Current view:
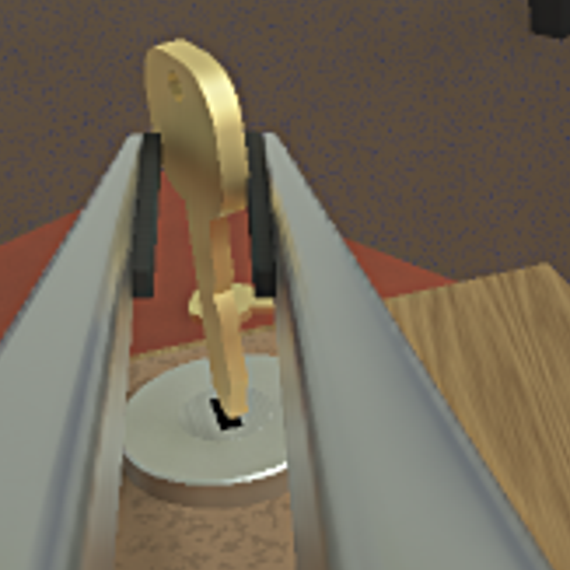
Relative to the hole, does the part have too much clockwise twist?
No.
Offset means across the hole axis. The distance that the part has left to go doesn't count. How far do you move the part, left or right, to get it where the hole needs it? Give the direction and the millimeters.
1 mm left
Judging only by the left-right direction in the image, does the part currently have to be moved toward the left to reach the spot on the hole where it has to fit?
Yes
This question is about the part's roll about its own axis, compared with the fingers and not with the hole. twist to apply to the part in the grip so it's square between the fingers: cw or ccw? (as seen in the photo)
cw
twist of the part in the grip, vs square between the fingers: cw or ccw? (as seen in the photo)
ccw
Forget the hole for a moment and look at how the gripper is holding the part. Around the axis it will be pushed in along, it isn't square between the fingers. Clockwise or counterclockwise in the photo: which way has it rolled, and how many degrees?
counterclockwise, 26 degrees
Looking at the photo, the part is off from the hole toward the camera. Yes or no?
Yes
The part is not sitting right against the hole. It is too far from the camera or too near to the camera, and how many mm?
Too near to the camera, by 9 mm.
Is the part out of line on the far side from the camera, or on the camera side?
On the camera side, 9 mm.
